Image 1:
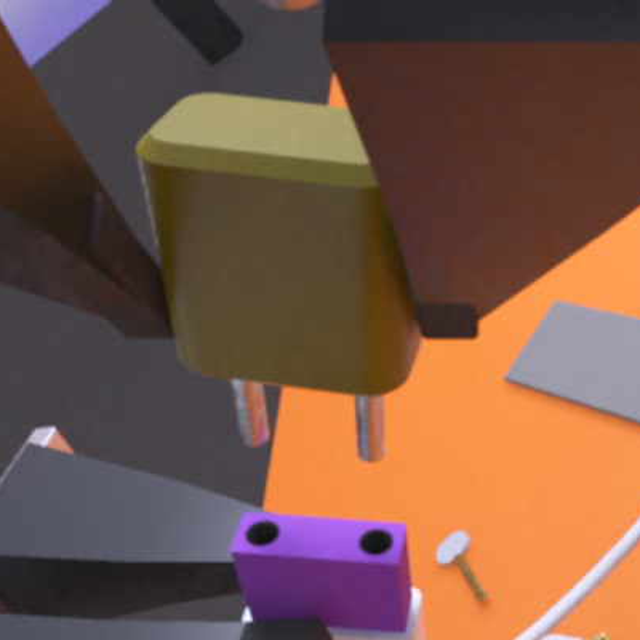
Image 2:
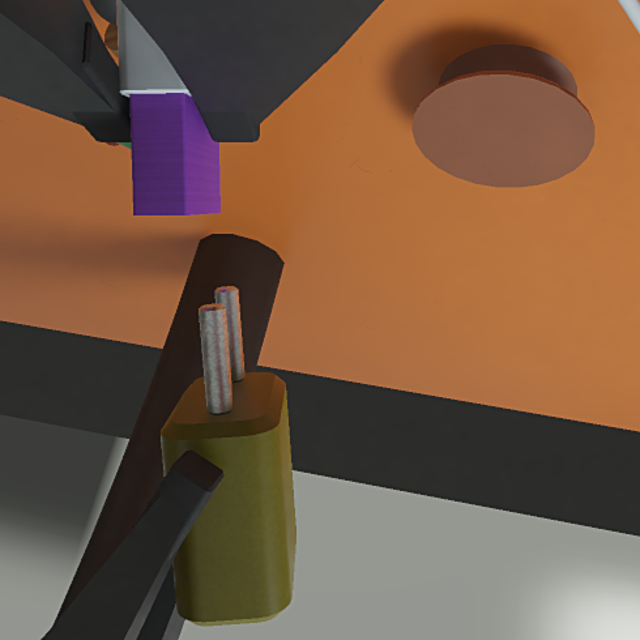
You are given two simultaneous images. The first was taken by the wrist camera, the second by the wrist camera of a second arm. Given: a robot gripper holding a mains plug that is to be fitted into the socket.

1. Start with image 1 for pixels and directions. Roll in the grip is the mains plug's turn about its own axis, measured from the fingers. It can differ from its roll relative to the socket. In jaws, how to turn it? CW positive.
-8°
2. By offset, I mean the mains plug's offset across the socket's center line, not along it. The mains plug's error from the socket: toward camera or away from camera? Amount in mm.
Away from camera, 6.2 mm.
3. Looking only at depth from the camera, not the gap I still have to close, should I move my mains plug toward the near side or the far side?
Toward the near side.
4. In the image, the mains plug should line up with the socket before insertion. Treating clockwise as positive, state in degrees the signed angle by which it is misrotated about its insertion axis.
+3°
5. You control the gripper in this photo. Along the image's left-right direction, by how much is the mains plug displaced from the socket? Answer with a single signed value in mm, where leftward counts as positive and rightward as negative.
-1.8 mm
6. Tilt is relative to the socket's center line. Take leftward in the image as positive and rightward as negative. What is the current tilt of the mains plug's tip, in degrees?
4°
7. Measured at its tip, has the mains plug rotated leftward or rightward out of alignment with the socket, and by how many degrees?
Leftward, 4°
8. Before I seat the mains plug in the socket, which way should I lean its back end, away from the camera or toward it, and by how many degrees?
Toward the camera, by 2 degrees.
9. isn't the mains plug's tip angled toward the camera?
yes
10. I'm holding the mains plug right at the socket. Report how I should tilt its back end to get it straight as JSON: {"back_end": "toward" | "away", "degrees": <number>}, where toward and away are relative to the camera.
{"back_end": "toward", "degrees": 2}
